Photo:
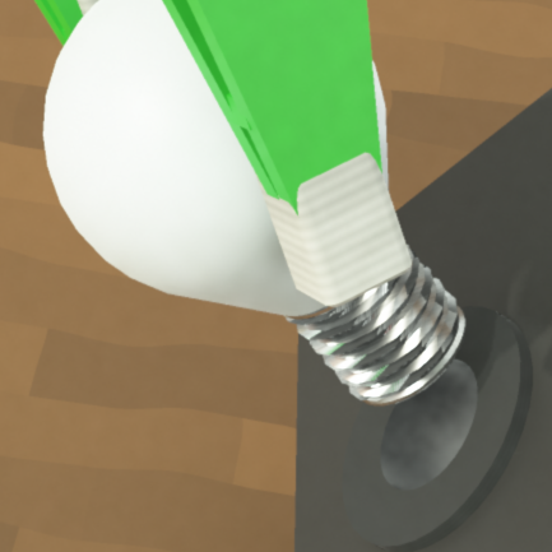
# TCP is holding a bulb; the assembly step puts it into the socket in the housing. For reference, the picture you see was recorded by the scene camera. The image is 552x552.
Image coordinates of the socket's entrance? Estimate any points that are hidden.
[427, 424]
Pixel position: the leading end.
[412, 356]
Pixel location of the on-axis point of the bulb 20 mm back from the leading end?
[293, 219]
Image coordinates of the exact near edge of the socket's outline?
[462, 444]
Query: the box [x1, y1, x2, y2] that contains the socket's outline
[380, 359, 477, 489]
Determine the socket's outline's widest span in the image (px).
143
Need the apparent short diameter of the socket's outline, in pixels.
77
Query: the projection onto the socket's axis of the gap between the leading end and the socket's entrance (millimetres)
5
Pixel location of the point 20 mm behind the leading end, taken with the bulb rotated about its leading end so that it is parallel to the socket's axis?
[256, 267]
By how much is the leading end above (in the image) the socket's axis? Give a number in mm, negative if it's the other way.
5
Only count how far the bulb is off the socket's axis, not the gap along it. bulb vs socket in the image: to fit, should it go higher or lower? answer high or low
low
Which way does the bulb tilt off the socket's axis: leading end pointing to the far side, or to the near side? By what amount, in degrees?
0.7 deg to the far side
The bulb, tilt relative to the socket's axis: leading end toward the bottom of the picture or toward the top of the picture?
down
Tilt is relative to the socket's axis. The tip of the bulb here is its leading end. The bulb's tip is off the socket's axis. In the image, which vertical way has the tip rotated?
Down
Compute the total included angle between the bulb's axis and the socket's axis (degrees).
16.6
